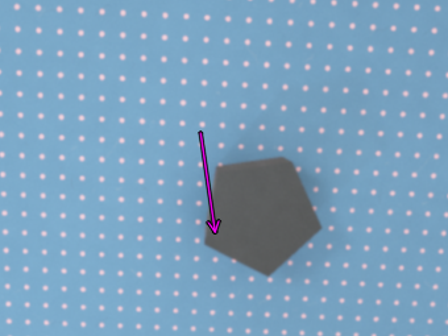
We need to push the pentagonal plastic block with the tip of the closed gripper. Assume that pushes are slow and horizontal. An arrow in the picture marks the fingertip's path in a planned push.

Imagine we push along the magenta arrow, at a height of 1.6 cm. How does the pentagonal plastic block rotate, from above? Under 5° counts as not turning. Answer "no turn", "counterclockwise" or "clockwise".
counterclockwise
